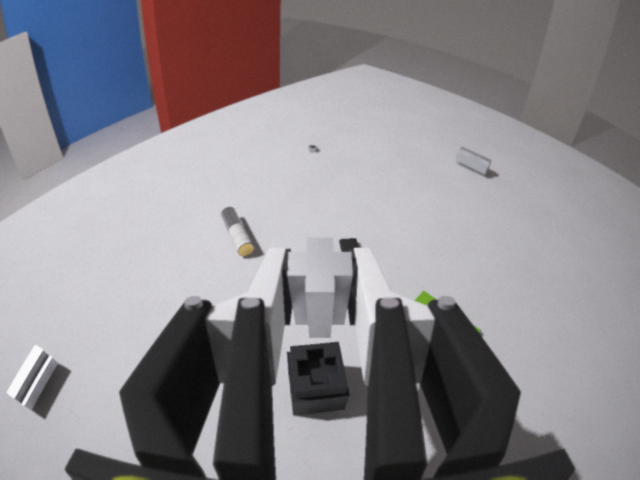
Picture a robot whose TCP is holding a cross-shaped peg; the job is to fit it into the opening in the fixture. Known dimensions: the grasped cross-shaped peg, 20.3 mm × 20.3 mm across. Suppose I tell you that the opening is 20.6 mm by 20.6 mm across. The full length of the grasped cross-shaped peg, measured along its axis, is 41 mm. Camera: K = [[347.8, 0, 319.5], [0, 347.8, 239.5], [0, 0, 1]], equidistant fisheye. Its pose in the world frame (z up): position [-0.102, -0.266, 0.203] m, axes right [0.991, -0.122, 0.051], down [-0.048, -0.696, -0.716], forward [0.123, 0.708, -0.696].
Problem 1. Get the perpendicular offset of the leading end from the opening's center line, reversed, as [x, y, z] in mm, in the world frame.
[1.1, -2.3, 0.0]
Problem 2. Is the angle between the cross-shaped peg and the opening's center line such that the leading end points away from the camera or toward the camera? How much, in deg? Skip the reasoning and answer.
10° away
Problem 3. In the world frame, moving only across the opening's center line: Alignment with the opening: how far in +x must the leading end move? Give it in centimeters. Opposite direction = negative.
0.11
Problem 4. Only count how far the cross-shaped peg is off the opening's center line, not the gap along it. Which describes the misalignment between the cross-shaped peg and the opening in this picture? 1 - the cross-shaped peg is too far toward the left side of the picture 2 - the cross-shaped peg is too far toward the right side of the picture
1
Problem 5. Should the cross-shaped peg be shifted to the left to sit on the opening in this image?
No
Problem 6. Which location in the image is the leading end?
(319, 315)
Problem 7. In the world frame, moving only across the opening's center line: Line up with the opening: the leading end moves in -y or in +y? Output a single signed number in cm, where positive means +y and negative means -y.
-0.23
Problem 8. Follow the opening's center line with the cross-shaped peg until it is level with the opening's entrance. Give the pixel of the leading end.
(315, 362)
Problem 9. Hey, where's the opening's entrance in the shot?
(318, 365)
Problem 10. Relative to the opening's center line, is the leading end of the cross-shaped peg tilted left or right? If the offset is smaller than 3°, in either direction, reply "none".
none
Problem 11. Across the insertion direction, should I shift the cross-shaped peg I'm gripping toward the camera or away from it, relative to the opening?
I should shift it toward the camera.
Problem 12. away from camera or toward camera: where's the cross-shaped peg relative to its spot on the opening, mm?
away from camera, 2.0 mm
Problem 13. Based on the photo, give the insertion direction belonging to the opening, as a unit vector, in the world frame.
[0.00, 0.00, -1.00]
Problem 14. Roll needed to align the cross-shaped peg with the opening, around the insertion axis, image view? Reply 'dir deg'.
ccw 8
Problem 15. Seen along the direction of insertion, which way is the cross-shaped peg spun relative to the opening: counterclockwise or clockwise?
It's spun clockwise.
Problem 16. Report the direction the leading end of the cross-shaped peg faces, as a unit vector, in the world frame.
[0.07, 0.16, -0.98]
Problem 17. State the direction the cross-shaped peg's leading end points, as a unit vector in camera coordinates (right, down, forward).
[0.00, 0.59, 0.81]
